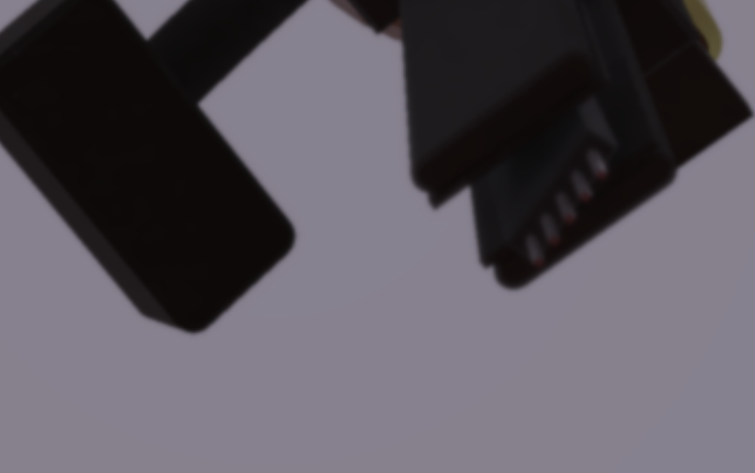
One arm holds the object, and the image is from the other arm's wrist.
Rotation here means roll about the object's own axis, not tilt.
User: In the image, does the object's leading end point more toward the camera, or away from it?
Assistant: Toward
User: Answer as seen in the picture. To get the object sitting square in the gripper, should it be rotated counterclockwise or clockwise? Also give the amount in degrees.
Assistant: Clockwise, 18°
